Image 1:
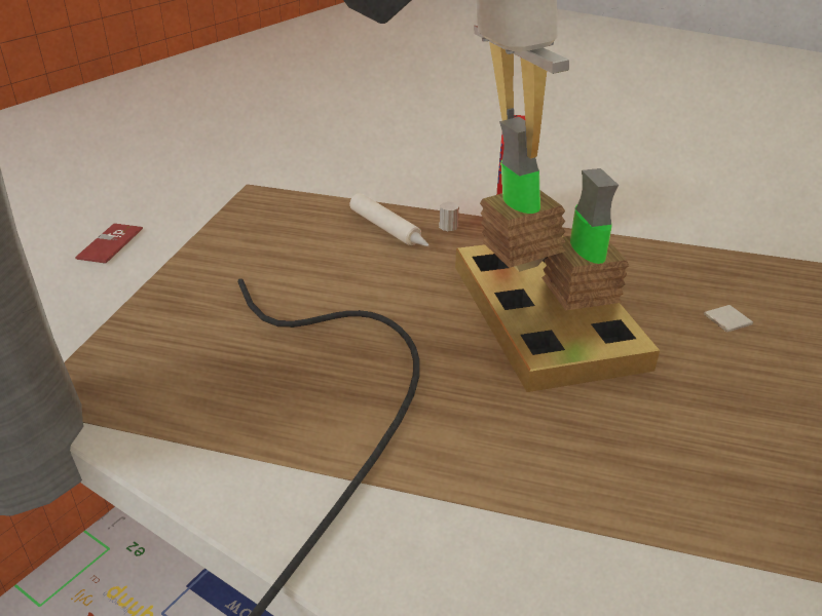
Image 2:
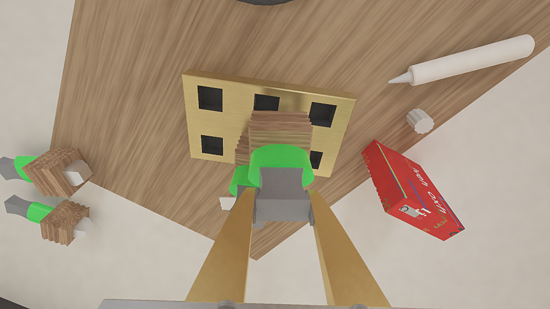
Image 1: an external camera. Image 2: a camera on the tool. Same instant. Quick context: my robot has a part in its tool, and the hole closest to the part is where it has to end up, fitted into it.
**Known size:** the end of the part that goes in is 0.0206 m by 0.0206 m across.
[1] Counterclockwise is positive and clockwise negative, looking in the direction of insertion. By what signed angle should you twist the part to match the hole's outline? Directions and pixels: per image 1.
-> -6°
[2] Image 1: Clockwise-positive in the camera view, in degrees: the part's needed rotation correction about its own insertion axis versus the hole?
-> 6°
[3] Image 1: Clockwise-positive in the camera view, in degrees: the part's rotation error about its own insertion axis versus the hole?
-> -6°
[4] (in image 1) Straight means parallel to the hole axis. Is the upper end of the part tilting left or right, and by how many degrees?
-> Left, 8 degrees
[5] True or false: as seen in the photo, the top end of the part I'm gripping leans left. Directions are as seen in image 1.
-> True
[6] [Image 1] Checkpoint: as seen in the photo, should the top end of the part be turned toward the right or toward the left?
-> right
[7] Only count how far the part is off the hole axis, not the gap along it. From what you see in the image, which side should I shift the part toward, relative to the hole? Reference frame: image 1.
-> The left
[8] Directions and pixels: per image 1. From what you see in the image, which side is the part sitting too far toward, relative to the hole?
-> The right
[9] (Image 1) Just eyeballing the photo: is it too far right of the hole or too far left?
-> It's too far right.
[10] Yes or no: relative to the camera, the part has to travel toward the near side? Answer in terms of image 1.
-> Yes
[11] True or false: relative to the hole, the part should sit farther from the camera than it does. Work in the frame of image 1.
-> False
